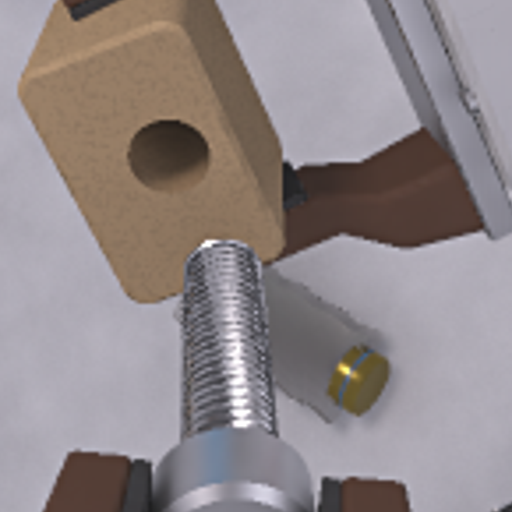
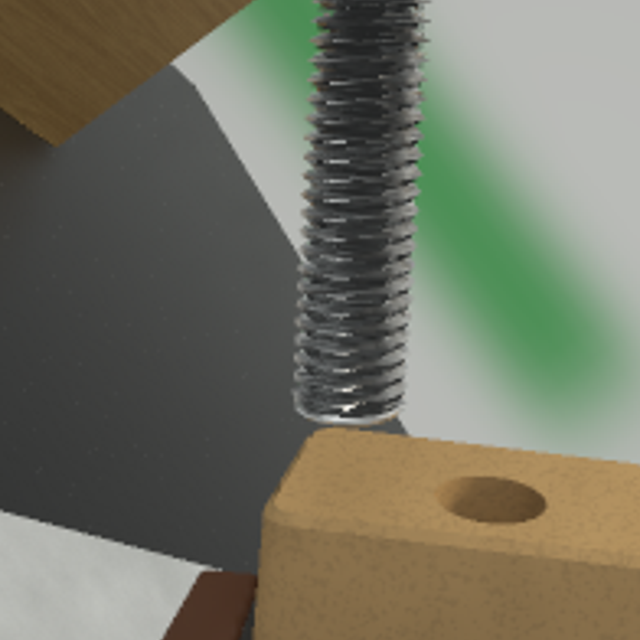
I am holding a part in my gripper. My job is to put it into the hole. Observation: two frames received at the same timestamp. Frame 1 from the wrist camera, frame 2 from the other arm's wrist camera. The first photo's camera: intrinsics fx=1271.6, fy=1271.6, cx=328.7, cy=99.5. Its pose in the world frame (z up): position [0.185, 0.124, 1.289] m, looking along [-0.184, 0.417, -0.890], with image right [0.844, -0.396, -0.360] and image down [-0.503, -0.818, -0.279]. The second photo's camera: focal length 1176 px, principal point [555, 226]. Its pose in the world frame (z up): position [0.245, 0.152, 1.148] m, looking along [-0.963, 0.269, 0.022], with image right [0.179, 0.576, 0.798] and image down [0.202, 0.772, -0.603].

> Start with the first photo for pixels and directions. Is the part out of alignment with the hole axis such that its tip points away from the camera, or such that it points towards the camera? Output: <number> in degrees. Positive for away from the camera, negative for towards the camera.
0

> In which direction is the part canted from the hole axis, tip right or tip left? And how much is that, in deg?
Left, 3°

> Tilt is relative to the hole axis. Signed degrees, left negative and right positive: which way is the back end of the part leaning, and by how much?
+3°

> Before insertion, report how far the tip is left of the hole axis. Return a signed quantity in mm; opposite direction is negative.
-9.6

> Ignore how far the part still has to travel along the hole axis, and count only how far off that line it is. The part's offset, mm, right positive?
9.6 mm

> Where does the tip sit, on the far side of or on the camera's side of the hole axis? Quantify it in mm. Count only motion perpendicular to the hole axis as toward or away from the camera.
Far side, 13.0 mm

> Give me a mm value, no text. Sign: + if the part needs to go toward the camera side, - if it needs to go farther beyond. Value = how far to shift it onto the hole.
13.0
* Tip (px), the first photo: [223, 271]
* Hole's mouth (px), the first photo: [169, 156]
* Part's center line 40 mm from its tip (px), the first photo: [229, 454]
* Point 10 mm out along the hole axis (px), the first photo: [164, 188]
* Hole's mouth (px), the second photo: [491, 498]
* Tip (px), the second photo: [349, 406]
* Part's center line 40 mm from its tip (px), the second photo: [371, 23]
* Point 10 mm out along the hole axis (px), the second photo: [501, 412]
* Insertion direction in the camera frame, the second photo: [-0.12, 0.98, 0.18]
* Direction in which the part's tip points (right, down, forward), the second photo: [-0.09, 0.97, 0.22]
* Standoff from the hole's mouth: 9.4 mm
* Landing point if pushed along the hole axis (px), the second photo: [341, 489]
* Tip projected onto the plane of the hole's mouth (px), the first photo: [225, 238]

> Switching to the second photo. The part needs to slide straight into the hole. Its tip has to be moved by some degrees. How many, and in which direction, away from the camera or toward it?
2 degrees, toward the camera.

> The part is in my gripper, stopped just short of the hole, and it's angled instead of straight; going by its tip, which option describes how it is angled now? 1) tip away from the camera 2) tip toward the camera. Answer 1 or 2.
1
